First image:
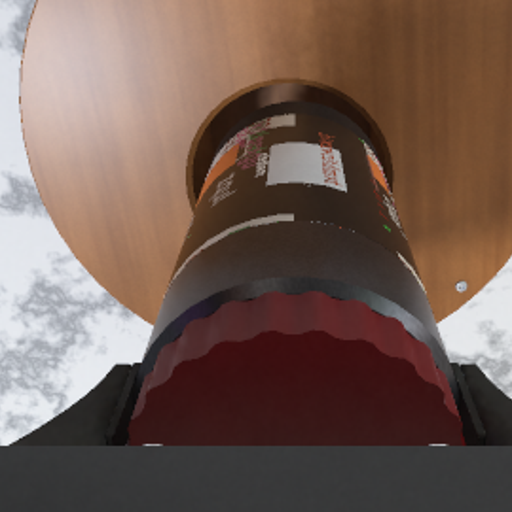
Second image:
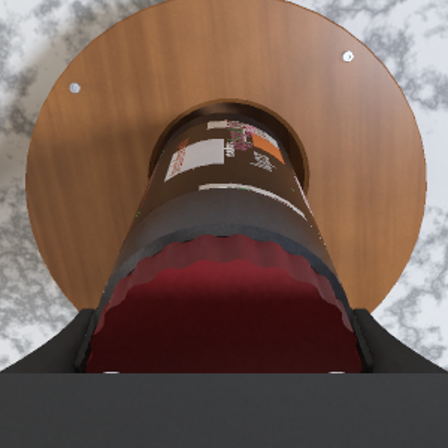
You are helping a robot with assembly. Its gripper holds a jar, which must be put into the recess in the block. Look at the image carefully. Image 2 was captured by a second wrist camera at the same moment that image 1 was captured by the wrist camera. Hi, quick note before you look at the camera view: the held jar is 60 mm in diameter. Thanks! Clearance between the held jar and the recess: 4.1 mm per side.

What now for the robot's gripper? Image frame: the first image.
It's lined up and straight, so push it straight in.
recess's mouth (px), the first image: [289, 183]
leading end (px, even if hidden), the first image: [295, 185]
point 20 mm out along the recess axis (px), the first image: [288, 204]
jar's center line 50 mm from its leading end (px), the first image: [295, 246]
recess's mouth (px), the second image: [228, 180]
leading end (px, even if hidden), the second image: [223, 179]
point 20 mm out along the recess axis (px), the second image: [229, 195]
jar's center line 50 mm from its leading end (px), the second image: [223, 220]
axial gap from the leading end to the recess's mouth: 0.2 mm
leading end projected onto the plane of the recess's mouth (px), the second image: [223, 179]
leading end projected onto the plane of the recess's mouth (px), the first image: [295, 185]
